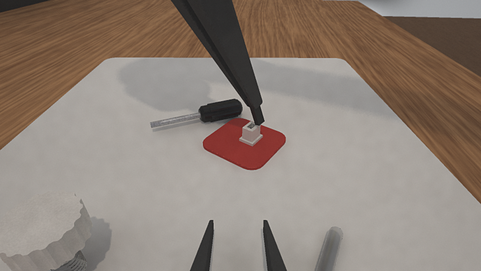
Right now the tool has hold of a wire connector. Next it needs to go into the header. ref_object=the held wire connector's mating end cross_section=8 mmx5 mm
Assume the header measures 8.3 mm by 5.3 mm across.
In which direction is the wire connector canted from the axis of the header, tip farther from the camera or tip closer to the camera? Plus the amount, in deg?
Hard to tell from this view: somewhere between 11 degrees closer and 18 degrees farther. A closer look or another angle would help.
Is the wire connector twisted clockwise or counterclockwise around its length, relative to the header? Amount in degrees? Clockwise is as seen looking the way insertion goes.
Can't tell exactly from this view: probably between 16 degrees clockwise and 33 degrees counterclockwise. A closer look or another angle would help.
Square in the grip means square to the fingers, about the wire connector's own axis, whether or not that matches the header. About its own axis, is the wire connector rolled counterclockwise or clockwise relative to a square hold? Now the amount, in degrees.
Can't tell exactly from this view: probably between 21 degrees clockwise and 28 degrees counterclockwise. I'd look again from closer, or from another side.
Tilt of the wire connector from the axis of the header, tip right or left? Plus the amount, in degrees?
right, 18 degrees
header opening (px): [251, 125]
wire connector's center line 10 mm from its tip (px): [257, 113]
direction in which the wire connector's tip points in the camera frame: [0.29, 0.82, 0.49]
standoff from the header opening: 3 mm
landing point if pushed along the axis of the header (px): [259, 126]
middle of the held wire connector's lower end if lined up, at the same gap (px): [251, 123]
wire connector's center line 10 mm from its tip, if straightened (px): [260, 113]
